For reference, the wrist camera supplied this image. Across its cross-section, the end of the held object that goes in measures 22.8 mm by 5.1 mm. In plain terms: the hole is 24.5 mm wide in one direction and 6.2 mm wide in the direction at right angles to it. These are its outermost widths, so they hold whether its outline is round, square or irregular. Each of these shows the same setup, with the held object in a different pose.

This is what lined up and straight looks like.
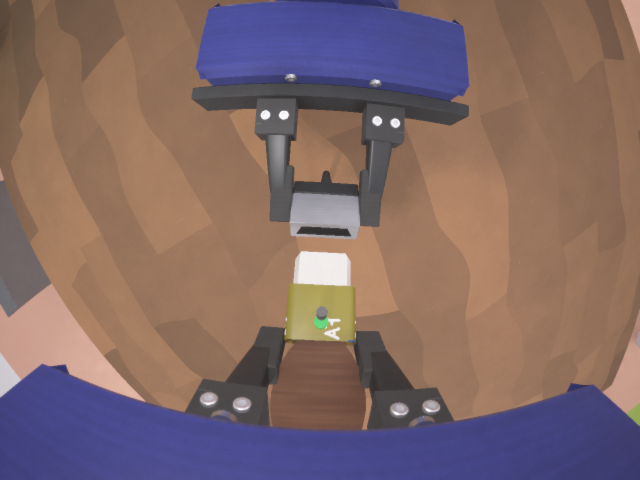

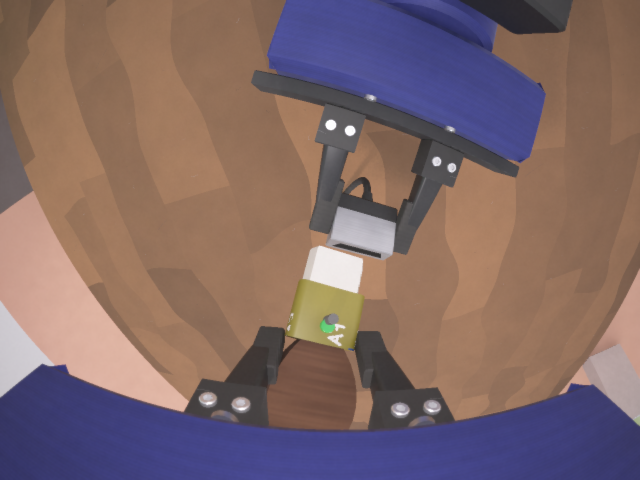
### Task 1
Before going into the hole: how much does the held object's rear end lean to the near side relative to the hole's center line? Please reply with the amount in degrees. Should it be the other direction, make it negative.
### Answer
4

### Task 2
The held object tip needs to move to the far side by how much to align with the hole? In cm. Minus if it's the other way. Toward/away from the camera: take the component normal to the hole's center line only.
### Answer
1.55

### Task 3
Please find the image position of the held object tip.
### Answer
(339, 254)

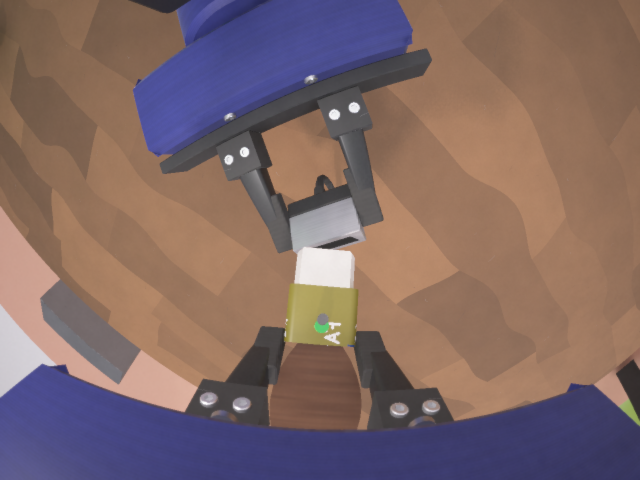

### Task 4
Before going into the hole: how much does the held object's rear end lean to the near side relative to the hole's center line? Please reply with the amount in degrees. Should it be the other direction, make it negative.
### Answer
-4

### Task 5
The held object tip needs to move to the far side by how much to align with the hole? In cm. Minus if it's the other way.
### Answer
0.61

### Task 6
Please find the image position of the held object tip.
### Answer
(326, 251)

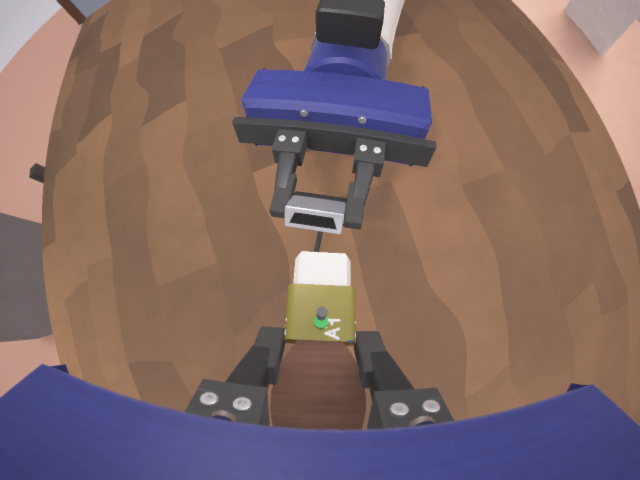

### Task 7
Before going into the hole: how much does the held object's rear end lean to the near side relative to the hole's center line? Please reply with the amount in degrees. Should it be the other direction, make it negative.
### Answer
-28

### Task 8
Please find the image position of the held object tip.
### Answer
(323, 255)

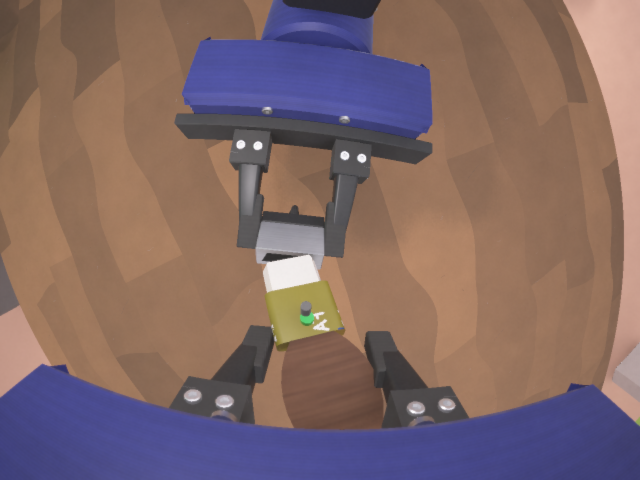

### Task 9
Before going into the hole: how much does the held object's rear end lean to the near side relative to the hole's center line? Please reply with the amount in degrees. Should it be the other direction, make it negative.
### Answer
-1

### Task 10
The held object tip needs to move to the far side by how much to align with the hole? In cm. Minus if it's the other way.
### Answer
0.28

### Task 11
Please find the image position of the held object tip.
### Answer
(288, 261)
